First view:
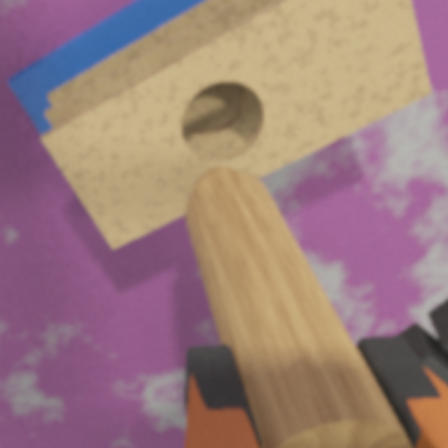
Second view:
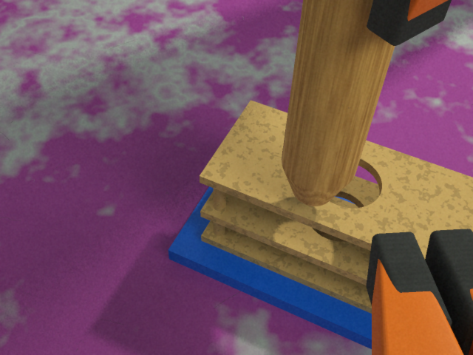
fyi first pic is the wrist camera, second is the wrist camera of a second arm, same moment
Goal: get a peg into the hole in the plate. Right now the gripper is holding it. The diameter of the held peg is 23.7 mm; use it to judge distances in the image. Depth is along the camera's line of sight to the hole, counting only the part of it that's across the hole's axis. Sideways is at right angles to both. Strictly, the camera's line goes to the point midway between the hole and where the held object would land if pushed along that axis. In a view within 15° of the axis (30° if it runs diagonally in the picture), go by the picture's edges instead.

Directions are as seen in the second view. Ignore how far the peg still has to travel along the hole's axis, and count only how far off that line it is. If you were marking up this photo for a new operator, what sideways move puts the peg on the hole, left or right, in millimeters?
Right, 11 mm

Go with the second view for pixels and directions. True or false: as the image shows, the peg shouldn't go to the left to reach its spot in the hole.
True

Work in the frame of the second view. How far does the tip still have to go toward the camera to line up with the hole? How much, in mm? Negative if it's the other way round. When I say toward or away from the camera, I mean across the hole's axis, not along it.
-14

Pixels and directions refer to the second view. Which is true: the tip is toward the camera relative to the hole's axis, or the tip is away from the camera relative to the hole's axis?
Toward
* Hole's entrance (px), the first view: (222, 122)
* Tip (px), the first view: (217, 187)
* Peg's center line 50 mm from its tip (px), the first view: (258, 285)
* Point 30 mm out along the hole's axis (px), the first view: (246, 165)
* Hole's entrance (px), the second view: (348, 180)
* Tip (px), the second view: (312, 189)
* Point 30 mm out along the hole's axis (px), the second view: (366, 120)
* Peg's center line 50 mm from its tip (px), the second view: (338, 73)
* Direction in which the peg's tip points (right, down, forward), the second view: [-0.03, 0.63, 0.77]
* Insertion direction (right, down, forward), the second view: [-0.03, 0.63, 0.78]
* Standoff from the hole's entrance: 7 mm
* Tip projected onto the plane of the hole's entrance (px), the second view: (310, 201)
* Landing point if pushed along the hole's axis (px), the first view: (213, 177)

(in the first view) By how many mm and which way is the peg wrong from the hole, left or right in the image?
9 mm left

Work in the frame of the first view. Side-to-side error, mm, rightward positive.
-9 mm
